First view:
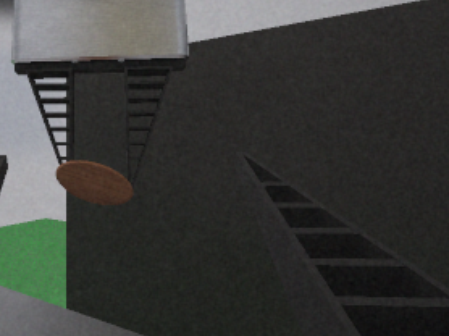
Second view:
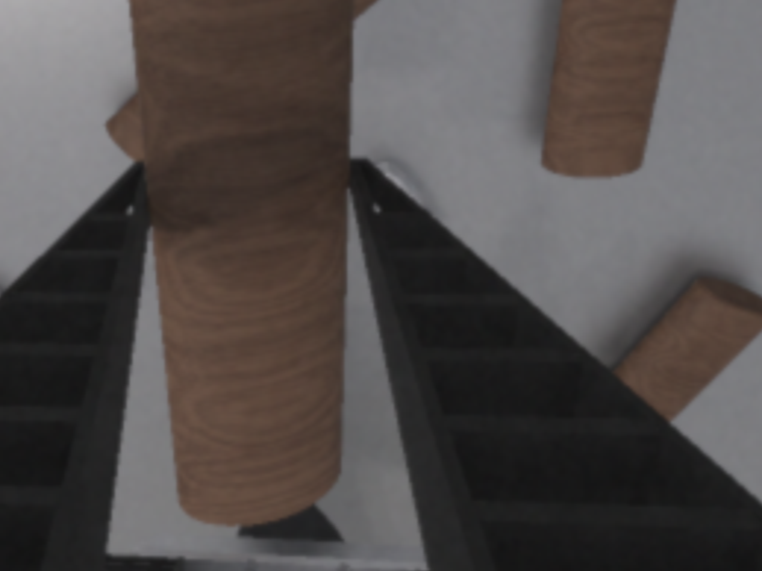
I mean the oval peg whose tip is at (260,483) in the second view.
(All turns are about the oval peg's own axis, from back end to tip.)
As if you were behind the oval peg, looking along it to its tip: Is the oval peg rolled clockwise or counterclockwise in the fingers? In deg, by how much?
17° counterclockwise
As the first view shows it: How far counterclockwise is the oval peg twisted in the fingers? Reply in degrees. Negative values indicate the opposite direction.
-17
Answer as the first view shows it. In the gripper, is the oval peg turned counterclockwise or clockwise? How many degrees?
17° clockwise
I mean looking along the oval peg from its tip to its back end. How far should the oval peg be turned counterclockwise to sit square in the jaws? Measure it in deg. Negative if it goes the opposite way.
17
